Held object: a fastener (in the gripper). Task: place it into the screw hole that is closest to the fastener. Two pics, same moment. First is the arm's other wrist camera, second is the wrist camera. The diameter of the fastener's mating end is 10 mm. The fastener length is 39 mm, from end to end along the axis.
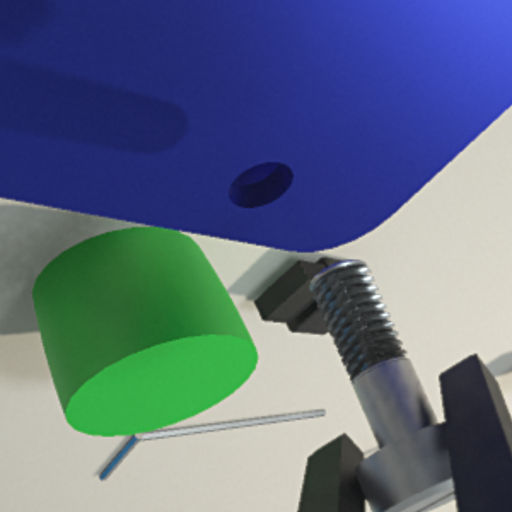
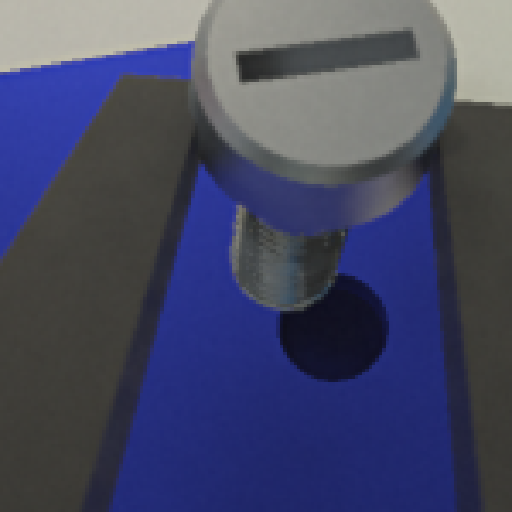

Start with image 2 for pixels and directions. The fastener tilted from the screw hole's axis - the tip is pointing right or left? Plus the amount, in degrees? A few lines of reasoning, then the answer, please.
Tip at [284, 260]
30 mm back along its center line: [316, 110]
If it were straight, that would be at [291, 121]
The difference has a component of 24.0 px right
At about 13.39 px/mm, that's 24.0 / 13.39 = 1.8 mm
Its tail end leans asin(1.8 / 30) = 3° that way, so its tip points left
So: 3 degrees left
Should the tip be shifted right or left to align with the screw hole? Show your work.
Tip at [284, 260], screw hole at [333, 326]
Gap along the axis ≈ 22.2 mm
Pushed straight in, it lands at [280, 335]
Its miss has a component of 52.1 px left
Scale that way ≈ 9.81 px/mm
Offset = 52.1 / 9.81 = 5.3 mm
So: right
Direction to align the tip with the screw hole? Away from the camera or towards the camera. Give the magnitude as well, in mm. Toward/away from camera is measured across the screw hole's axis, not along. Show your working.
Image 2: tip at [284, 260], screw hole at [333, 326]
Image 1: tip at [338, 275], screw hole at [261, 185]
Let g be the gap along the axis, d the offset away from image 2's camera, and s the offset to the right in image 2
s ≈ -5.3 mm
In image 2 it looks 5.2 mm out along the axis: 0.3 g + 0.95 d + 0.05 s = 5.2
In image 1 it looks 16.7 mm out along the axis: 0.83 g + 0.53 d + 0.18 s = 16.7
Solving: g = 22.0 mm, d = -1.2 mm
So: 1.2 mm away
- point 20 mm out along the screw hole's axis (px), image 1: [309, 284]
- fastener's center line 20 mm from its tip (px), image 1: [388, 388]
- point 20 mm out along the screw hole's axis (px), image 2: [342, 259]
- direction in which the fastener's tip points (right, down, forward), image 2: [-0.14, 0.54, 0.83]
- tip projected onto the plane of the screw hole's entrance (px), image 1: [282, 164]
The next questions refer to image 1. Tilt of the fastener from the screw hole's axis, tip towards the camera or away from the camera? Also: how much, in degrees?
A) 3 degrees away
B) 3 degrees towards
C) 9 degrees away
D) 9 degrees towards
B
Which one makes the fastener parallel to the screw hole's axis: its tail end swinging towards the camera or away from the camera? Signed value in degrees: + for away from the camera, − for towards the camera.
-3
